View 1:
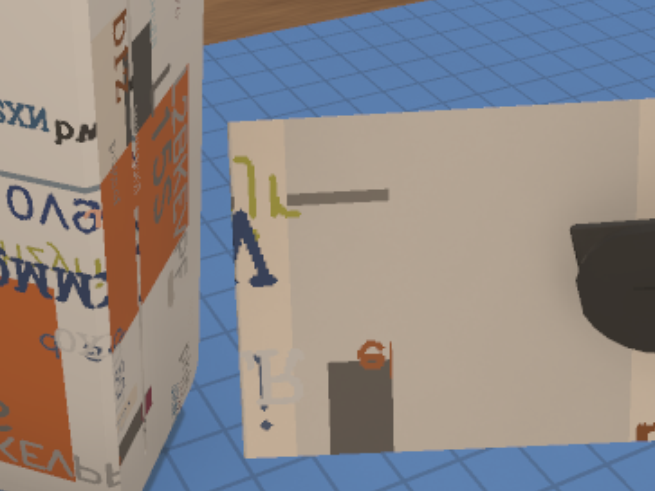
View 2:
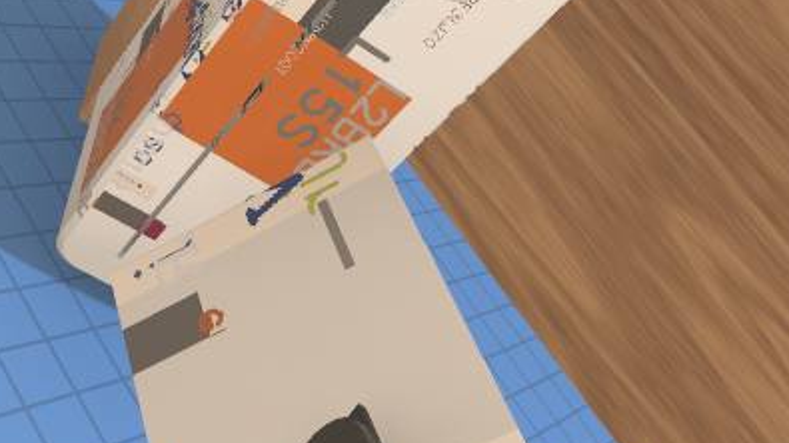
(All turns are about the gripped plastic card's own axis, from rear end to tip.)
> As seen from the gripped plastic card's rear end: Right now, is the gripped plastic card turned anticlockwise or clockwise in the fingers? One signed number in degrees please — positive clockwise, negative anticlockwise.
+29

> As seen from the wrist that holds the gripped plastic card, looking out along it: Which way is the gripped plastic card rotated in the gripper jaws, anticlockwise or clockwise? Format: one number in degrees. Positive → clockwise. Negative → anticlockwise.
+29

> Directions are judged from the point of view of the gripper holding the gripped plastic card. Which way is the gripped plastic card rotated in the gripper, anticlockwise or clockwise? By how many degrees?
29 degrees clockwise

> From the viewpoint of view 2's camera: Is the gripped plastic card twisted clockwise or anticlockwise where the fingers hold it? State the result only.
Clockwise
